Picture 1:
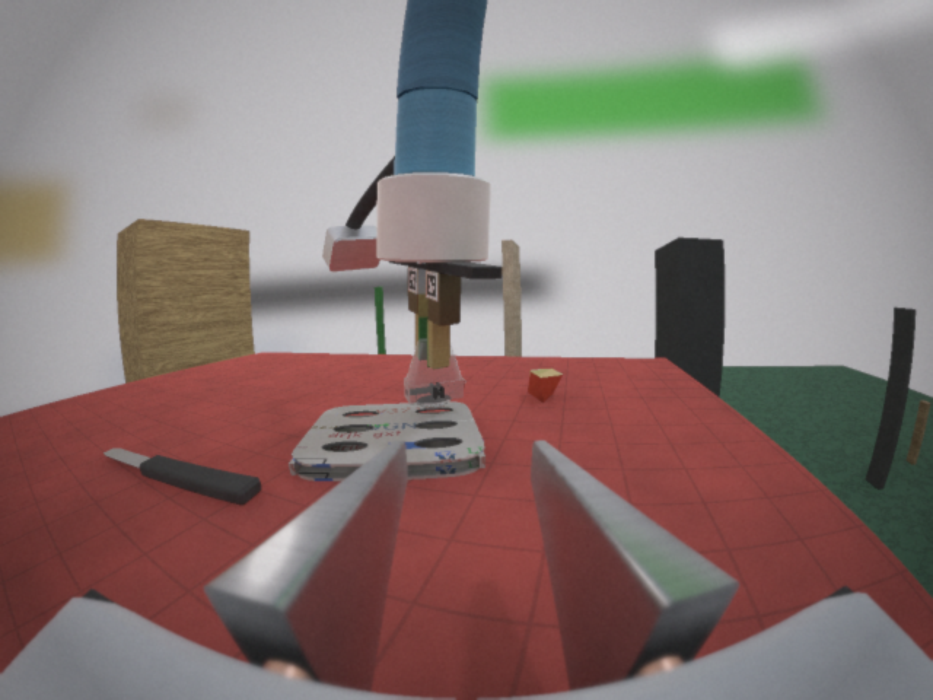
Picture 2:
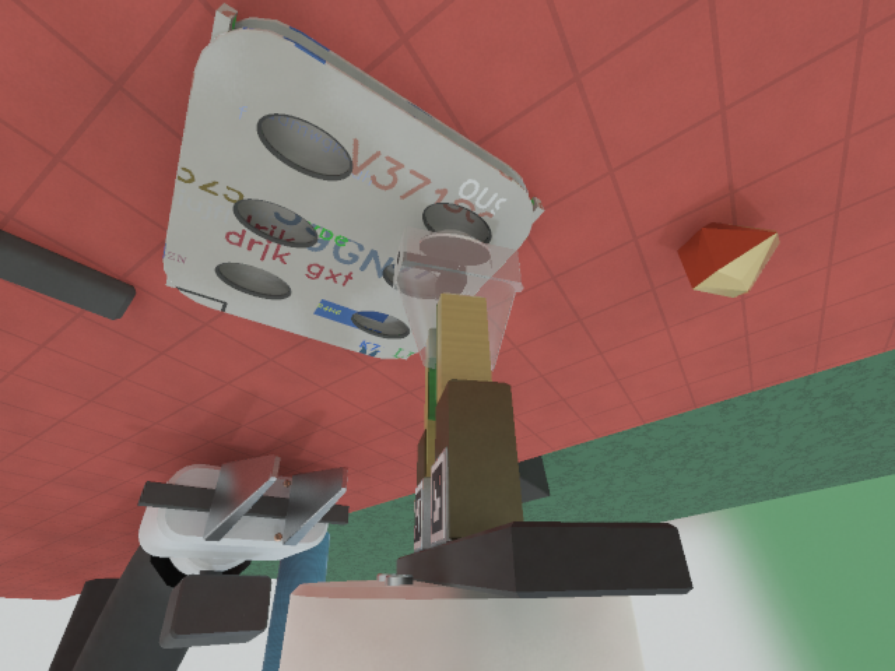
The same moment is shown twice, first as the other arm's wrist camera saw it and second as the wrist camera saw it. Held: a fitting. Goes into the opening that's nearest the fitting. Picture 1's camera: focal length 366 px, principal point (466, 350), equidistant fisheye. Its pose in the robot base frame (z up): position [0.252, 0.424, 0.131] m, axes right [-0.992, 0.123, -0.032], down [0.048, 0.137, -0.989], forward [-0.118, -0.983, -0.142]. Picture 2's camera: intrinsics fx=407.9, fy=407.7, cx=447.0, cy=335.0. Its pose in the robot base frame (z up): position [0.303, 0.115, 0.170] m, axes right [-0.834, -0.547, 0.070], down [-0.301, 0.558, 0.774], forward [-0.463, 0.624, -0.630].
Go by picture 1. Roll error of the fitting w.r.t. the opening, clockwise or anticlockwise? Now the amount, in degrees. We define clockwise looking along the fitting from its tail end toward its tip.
Anticlockwise, 16°
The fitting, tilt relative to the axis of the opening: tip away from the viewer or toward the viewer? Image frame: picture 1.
Away
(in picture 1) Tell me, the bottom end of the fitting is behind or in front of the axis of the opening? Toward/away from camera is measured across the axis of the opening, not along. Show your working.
Picture 1: tip at (434, 407), opening at (434, 410)
Picture 2: tip at (455, 237), opening at (458, 227)
Let g be the gap along the axis, d the offset away from picture 1's camera, and s the offset to the right in picture 1
s ≈ 0.0 mm
In picture 1 it looks 2.3 mm out along the axis: 0.95 g + 0.3 d = 2.3
In picture 2 it looks 3.0 mm out along the axis: 0.59 g - 0.59 d + 0.54 s = 3.0
Solving: g = 3.1 mm, d = -2.0 mm
Answer: In front
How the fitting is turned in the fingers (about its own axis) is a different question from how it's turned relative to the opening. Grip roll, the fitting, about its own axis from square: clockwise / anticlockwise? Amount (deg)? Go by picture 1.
Clockwise, 7°
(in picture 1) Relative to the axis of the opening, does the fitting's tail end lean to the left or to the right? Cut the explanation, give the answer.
Right
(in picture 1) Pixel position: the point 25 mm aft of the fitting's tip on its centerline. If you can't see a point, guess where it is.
(433, 373)
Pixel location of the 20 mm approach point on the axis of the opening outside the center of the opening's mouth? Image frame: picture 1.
(432, 382)
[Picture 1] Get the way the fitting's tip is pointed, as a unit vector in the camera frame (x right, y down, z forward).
[-0.03, 0.95, 0.30]
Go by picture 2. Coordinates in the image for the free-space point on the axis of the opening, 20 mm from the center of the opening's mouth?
(463, 266)
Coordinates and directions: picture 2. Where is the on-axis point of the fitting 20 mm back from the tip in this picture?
(456, 284)
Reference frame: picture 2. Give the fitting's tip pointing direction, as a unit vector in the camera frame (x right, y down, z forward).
[-0.01, -0.87, 0.50]
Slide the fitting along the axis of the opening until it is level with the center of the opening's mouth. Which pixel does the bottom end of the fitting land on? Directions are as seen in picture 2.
(454, 231)
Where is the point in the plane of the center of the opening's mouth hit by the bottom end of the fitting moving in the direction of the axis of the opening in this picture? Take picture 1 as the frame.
(434, 411)
